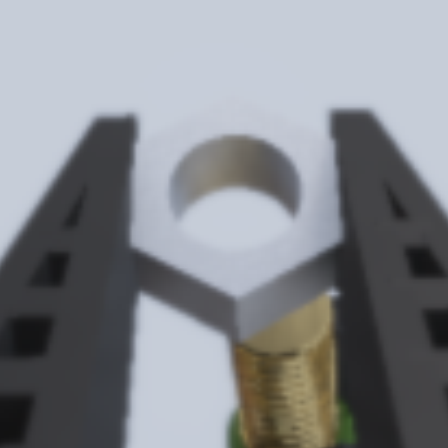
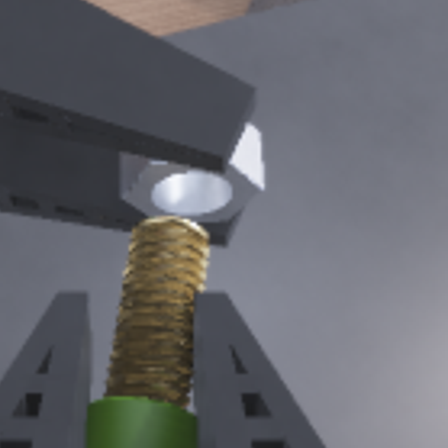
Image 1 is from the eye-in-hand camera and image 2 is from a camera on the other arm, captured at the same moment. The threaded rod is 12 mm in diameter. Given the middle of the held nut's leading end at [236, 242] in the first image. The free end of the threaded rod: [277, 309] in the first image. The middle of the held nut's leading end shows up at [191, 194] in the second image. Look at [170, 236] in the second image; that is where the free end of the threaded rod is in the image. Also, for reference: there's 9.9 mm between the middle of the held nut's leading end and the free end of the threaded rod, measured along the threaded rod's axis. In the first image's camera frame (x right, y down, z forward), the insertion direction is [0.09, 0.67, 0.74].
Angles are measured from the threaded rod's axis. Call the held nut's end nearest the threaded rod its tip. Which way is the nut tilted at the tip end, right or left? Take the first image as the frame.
Left
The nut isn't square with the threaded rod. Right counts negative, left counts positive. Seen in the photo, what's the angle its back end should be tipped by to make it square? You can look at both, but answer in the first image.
3°
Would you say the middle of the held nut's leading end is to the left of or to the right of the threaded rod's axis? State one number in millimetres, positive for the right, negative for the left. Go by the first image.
-3.4
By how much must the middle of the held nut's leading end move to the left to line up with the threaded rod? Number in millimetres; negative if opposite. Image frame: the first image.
-3.4
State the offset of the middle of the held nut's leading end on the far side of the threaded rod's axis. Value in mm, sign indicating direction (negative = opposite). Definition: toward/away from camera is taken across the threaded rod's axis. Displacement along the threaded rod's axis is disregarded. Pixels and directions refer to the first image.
2.0
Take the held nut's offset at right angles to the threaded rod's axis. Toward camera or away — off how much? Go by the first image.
2.0 mm away from the camera.
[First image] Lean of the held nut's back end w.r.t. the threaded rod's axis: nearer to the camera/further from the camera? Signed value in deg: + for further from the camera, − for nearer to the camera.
-9
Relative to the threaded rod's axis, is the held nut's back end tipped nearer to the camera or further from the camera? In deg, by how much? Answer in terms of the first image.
9° nearer
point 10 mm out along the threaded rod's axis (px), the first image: [271, 253]
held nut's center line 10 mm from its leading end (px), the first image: [235, 191]
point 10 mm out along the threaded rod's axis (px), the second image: [179, 179]
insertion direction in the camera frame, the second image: [-0.14, 0.90, -0.41]
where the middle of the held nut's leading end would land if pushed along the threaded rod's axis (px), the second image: [184, 249]
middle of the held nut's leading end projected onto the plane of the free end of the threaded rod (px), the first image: [243, 297]
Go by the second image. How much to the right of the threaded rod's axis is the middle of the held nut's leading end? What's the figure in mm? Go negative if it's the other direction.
2.3
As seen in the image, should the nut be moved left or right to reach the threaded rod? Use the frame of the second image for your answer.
Left
